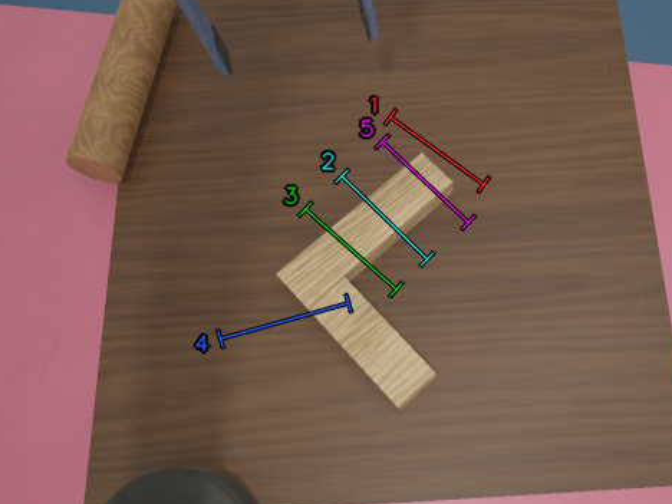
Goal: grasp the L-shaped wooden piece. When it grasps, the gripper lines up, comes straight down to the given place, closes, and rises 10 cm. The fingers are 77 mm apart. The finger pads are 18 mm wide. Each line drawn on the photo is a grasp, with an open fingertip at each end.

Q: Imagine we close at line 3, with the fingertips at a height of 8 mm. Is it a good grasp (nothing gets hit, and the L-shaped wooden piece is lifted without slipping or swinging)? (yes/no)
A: yes
